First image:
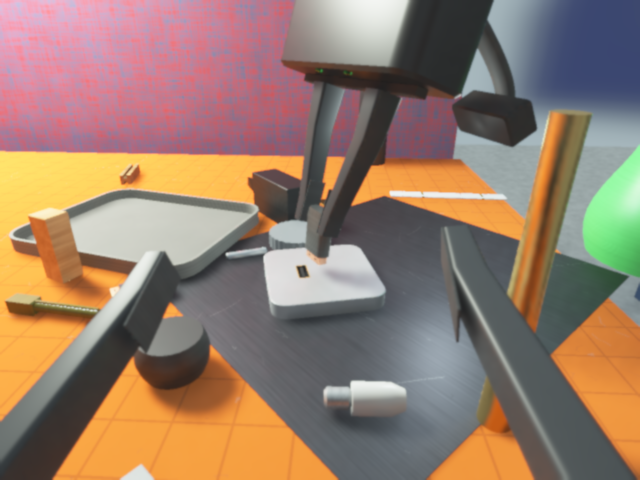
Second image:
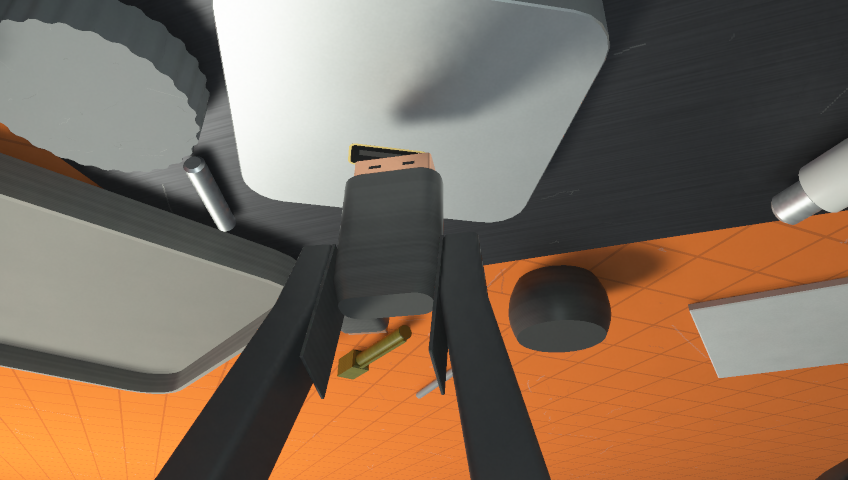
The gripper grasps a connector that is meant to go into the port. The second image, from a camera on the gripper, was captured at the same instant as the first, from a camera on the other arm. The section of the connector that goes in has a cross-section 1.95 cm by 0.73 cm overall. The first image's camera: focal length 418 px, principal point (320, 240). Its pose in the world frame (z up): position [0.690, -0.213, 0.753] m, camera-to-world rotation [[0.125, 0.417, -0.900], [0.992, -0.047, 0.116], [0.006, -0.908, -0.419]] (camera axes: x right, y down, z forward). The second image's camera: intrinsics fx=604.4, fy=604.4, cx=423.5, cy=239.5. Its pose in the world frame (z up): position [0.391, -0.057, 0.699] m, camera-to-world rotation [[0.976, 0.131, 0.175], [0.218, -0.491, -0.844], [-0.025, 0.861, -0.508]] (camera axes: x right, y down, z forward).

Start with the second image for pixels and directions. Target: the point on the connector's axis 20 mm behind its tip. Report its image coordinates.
(391, 229)
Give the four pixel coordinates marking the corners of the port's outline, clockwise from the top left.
(351, 144), (425, 153), (421, 170), (350, 162)
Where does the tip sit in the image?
(395, 166)
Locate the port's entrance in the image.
(387, 157)
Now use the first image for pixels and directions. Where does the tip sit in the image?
(316, 259)
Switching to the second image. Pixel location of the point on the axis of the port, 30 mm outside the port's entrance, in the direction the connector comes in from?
(380, 252)
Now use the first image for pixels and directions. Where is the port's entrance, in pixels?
(302, 271)
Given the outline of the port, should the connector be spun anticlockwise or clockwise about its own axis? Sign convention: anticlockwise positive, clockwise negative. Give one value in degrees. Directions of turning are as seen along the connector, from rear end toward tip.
-21
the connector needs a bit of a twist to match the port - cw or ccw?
cw
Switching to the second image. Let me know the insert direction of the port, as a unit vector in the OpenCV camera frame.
[0.02, -0.86, 0.51]
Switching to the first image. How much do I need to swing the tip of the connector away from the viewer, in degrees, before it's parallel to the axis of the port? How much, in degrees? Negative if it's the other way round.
1
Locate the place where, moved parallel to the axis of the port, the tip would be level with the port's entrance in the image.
(316, 271)
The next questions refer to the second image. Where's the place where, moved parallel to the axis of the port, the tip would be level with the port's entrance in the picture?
(397, 134)
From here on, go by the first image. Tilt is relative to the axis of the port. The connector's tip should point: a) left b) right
b
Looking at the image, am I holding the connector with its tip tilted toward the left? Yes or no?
Yes
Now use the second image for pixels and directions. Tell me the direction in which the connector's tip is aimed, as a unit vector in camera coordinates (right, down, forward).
[0.02, -0.81, 0.58]
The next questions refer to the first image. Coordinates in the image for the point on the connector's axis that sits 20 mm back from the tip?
(318, 235)
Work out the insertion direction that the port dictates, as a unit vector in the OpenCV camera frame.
[-0.01, 0.91, 0.42]
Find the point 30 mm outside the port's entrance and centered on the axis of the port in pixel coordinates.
(302, 236)
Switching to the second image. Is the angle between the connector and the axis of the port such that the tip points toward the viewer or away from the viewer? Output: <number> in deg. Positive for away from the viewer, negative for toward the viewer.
5
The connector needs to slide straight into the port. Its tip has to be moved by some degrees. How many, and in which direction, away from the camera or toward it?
5 degrees, toward the camera.
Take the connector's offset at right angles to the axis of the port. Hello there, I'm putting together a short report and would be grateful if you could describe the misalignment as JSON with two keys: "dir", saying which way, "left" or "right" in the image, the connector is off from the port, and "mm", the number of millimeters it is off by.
{"dir": "right", "mm": 2.3}
